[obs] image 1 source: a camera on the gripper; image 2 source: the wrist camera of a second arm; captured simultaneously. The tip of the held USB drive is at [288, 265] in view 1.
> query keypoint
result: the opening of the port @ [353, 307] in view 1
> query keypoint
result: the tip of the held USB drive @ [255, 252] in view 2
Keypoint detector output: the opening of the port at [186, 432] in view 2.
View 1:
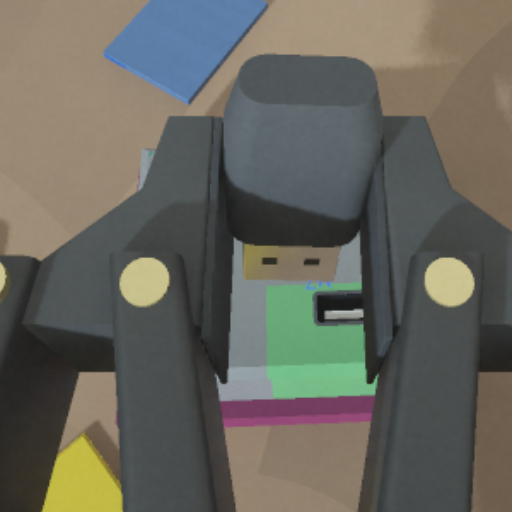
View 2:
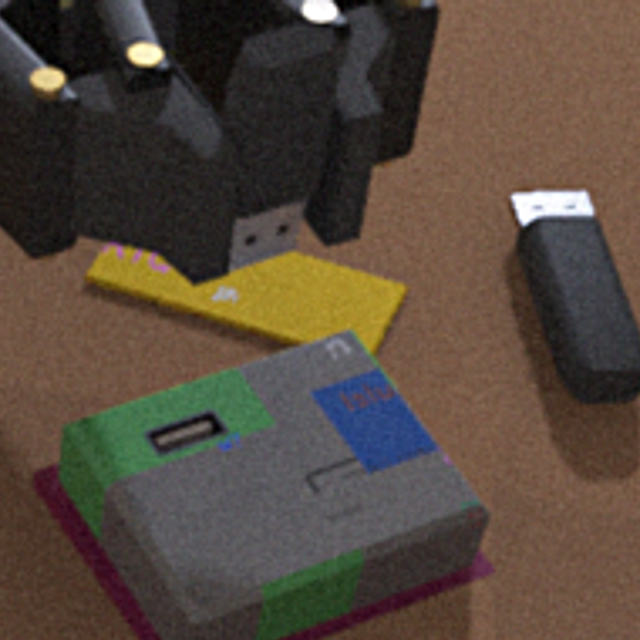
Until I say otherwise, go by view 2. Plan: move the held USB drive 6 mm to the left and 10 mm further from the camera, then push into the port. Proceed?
Not yet. That move goes the wrong way. Swing the held USB drive's rear end 5° further from the camera, pivoting on its tip. Turn it 2° anticlockwise, as seen from its rear end. Shift the held USB drive 6 mm to the left and 10 mm nearer to the camera. Then guide it straight in.
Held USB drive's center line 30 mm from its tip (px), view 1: [302, 131]
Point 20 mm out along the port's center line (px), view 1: [361, 259]
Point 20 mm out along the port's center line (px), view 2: [201, 340]
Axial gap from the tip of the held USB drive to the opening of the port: 30 mm
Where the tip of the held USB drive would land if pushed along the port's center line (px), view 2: [229, 394]
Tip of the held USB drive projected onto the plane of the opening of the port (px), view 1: [290, 336]

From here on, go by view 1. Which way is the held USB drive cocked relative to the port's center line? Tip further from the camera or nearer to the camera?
Nearer

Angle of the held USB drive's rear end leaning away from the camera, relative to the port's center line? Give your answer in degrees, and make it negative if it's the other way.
+4

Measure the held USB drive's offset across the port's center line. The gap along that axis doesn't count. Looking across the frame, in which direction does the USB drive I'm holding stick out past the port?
To the left.

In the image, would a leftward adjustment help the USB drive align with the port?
No
